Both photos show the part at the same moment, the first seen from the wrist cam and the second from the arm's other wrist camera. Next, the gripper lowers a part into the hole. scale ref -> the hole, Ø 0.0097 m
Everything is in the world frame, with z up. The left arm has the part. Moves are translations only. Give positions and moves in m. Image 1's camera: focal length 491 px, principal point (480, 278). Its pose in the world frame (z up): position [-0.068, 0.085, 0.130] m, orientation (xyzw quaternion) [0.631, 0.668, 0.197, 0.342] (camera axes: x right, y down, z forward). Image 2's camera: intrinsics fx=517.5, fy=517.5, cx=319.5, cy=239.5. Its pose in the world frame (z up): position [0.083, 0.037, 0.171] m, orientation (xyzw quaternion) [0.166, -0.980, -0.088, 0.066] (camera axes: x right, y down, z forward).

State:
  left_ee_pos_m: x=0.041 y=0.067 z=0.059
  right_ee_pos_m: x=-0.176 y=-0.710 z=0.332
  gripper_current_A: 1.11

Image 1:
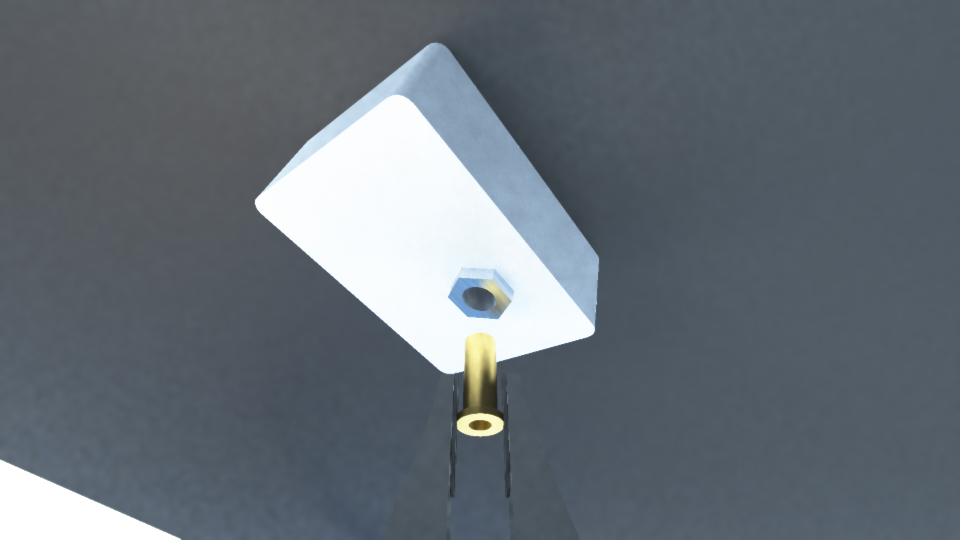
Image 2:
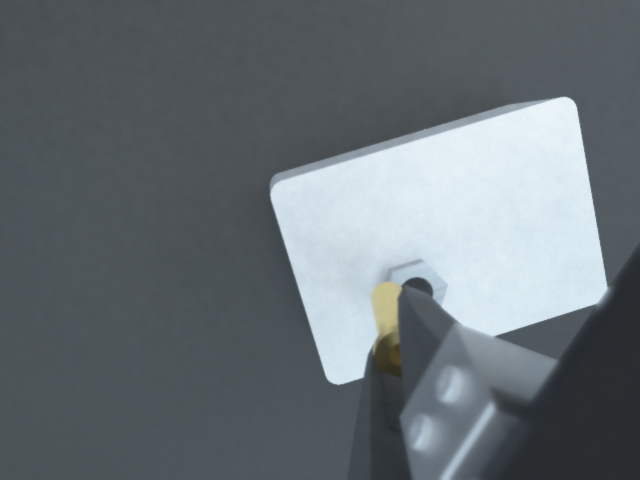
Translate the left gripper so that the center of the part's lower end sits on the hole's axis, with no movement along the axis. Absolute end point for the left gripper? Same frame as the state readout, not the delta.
x=0.031 y=0.065 z=0.059
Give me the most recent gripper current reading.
1.11 A
